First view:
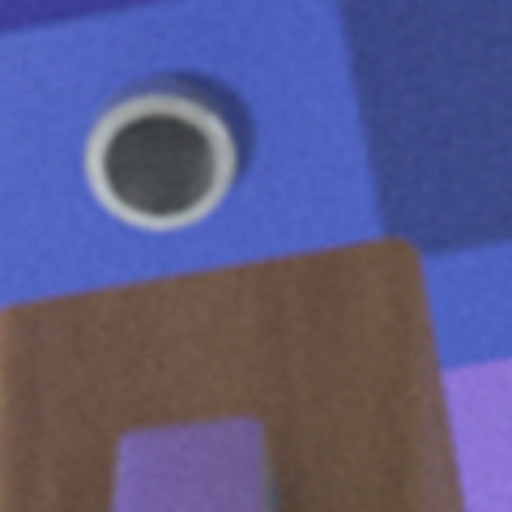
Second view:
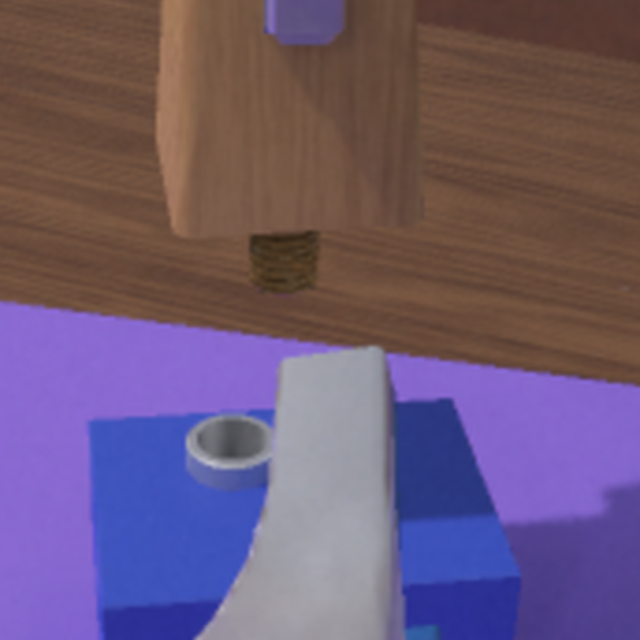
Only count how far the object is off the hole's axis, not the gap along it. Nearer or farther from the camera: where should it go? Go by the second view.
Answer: farther
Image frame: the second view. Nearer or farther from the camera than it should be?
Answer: nearer
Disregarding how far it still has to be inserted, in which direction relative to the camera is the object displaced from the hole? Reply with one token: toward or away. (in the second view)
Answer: toward
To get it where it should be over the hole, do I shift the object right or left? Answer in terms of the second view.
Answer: left
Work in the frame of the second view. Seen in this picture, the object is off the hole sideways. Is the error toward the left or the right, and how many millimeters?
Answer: Toward the right, 6.9 mm
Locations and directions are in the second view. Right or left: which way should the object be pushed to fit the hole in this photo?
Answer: It should be pushed to the left.
